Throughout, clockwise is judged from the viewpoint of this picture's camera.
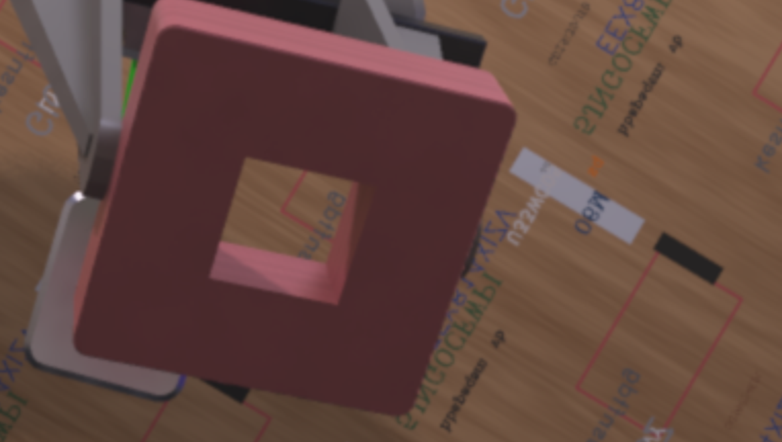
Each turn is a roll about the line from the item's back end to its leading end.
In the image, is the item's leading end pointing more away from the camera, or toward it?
Toward
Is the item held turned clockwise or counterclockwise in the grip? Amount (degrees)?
0°
